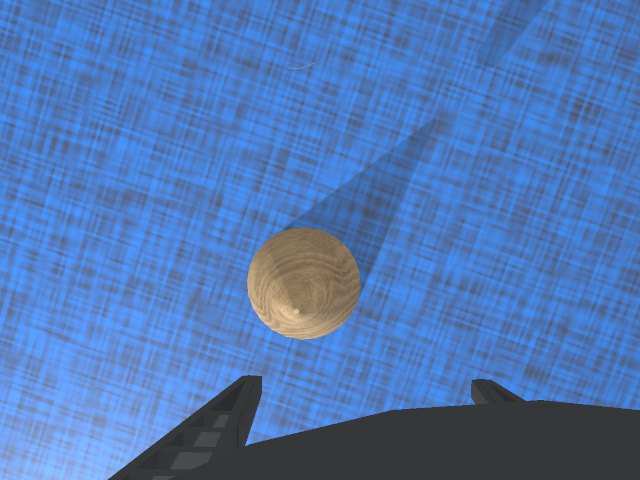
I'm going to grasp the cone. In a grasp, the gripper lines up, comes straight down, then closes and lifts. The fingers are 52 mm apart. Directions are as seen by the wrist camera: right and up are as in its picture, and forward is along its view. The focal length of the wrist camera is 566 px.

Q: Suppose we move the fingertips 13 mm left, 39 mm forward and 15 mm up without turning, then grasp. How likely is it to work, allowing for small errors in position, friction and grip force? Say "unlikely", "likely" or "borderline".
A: borderline

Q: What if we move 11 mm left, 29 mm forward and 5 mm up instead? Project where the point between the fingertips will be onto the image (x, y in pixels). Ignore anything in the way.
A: (322, 344)

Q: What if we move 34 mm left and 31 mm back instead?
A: (204, 427)

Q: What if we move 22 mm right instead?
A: (453, 386)

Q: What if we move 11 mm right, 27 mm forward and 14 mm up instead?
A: (397, 316)
